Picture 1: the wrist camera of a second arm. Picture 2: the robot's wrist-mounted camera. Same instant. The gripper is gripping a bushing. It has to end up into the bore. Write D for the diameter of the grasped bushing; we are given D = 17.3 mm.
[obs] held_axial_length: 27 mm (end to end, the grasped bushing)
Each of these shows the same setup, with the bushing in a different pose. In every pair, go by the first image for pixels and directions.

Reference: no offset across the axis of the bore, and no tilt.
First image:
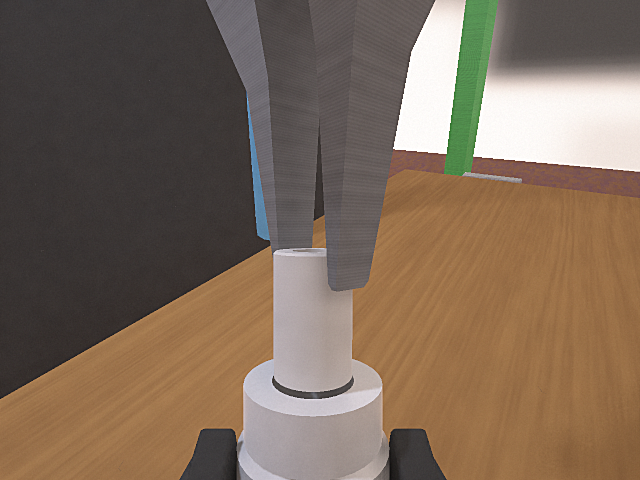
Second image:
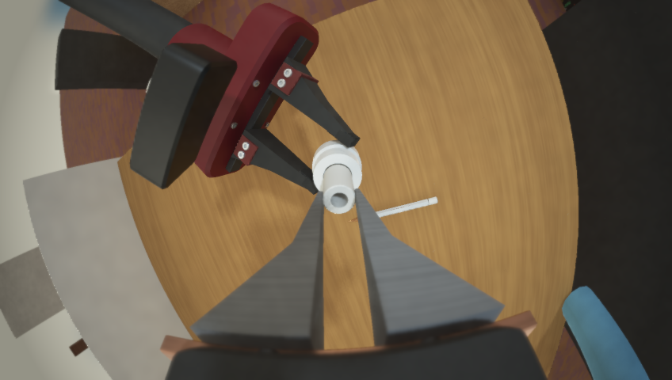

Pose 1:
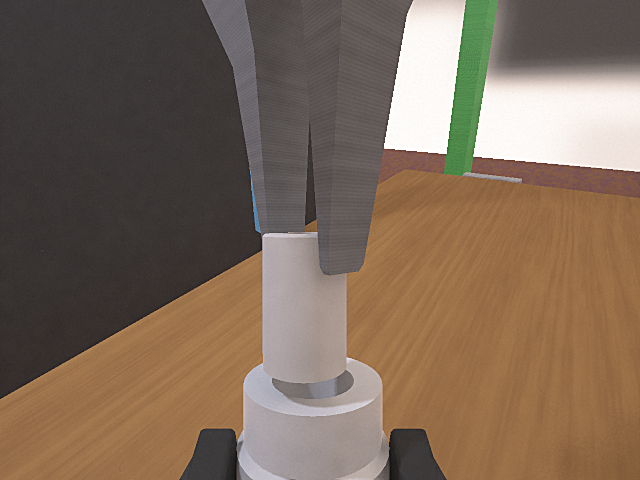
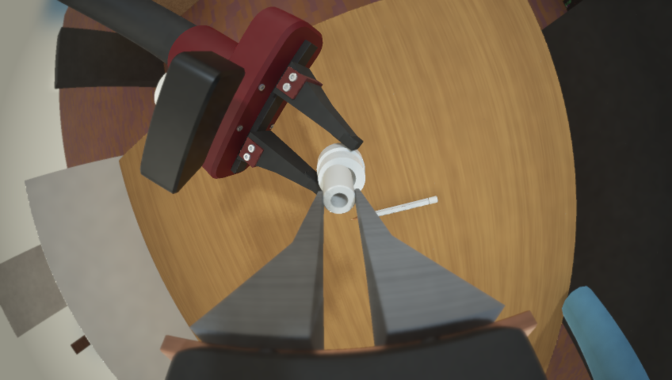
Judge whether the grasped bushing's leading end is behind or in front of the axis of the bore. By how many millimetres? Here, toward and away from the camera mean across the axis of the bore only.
In front, 5 mm
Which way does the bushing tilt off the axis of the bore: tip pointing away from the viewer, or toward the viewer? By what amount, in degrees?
0°

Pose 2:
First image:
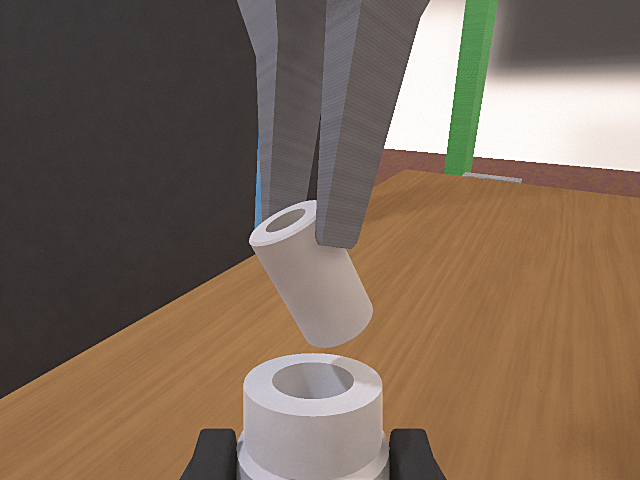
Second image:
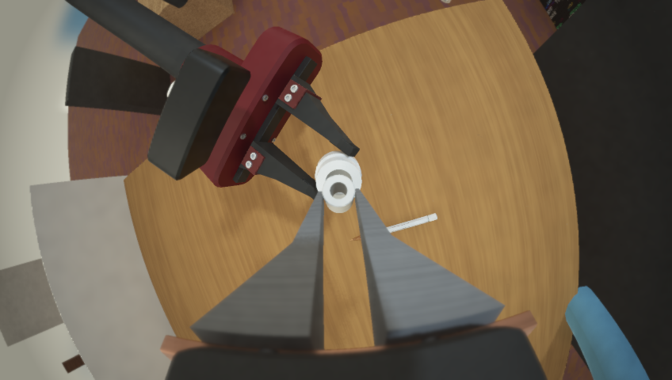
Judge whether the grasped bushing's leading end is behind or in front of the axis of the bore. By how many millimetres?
Behind, 4 mm
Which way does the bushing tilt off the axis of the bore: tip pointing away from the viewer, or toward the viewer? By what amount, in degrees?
Away, 23°

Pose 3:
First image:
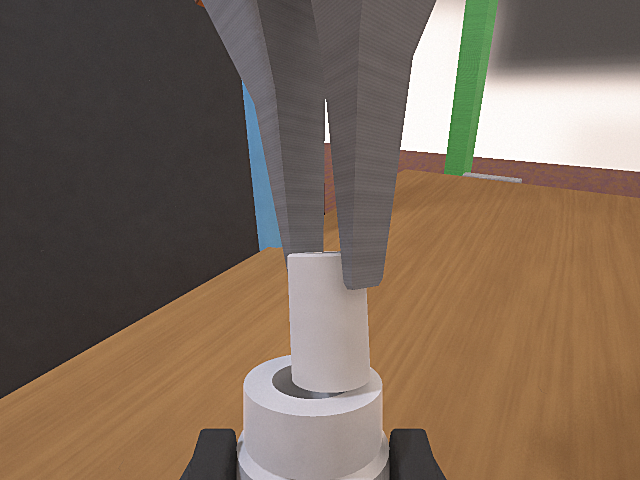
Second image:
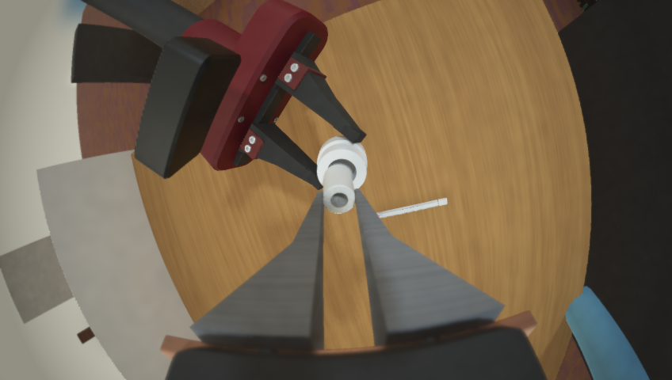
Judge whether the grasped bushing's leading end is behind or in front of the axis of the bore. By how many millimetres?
0 mm
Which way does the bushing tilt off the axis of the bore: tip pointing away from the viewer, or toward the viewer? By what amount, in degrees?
Toward, 3°
